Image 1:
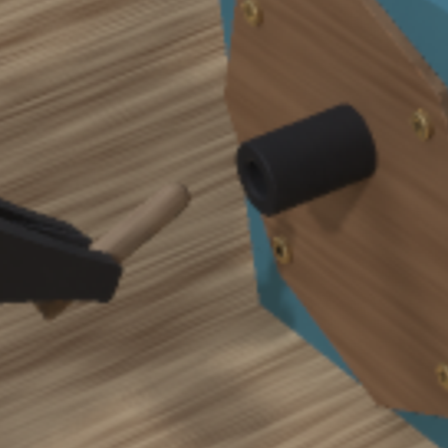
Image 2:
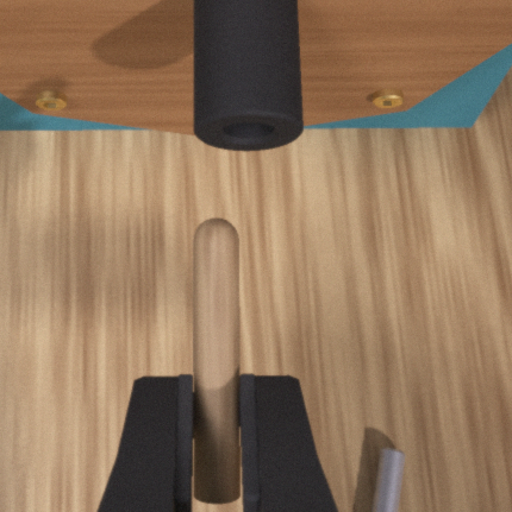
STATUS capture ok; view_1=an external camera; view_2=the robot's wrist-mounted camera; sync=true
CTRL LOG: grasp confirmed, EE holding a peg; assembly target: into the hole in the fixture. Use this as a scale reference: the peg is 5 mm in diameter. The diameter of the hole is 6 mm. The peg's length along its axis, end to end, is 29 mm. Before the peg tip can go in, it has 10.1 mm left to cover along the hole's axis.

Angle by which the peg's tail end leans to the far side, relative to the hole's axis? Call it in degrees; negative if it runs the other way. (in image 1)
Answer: 12

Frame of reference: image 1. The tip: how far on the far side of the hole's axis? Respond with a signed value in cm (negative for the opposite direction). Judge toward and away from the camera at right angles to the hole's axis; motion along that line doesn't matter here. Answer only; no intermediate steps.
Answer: 0.27

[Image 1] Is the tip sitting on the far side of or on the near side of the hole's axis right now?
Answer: Far side

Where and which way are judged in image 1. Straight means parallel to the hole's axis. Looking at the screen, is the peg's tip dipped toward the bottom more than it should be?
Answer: No

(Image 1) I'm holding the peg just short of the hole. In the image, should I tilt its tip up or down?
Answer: Down
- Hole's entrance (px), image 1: x=255, y=180
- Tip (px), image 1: x=186, y=188
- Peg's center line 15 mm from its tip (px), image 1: x=112, y=249
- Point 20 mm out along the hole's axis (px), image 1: x=143, y=224
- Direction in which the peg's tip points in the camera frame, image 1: [0.74, -0.61, 0.28]
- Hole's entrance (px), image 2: x=248, y=133
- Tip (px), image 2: x=216, y=218
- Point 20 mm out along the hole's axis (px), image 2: x=252, y=311
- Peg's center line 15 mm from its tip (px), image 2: x=216, y=357
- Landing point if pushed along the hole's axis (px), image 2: x=215, y=131
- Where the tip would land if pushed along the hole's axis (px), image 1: x=242, y=166
